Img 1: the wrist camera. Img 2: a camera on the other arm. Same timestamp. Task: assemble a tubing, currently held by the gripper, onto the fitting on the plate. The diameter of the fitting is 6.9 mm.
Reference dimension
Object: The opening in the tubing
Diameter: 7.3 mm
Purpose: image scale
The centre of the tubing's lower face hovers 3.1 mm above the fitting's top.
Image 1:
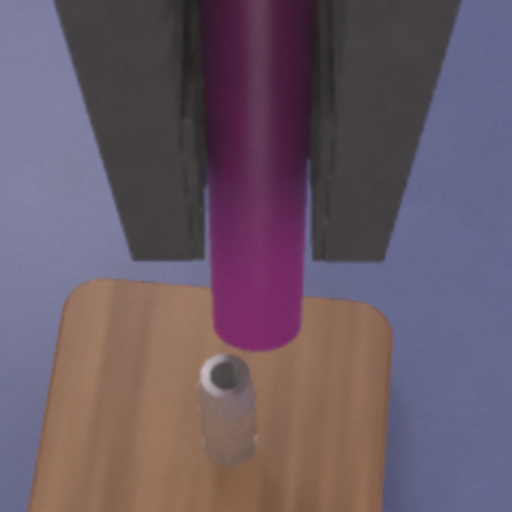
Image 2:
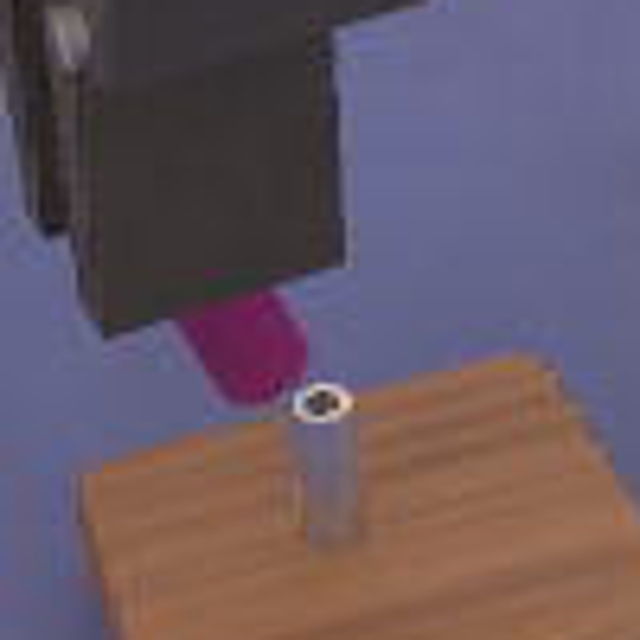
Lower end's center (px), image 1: [257, 325]
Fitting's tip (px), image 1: [225, 375]
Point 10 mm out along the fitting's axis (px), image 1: [222, 321]
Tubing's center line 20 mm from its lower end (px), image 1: [257, 135]
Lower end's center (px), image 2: [264, 368]
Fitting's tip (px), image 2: [322, 402]
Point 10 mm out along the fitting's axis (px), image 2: [313, 315]
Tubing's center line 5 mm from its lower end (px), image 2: [242, 332]
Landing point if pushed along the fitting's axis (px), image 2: [267, 395]
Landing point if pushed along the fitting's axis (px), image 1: [257, 342]
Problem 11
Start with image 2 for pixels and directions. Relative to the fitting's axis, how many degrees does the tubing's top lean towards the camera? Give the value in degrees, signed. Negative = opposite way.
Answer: 6
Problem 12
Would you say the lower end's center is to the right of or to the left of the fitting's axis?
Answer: Left
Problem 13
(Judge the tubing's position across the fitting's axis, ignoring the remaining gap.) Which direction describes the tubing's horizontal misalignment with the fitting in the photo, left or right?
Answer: Left
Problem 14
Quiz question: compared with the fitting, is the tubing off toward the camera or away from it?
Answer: Away from it
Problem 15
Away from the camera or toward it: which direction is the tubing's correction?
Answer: Toward the camera.
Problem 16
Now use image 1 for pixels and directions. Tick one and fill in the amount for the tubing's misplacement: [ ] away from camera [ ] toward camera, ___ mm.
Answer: Away from camera, 4.0 mm
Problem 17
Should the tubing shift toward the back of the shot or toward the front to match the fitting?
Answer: Toward the front
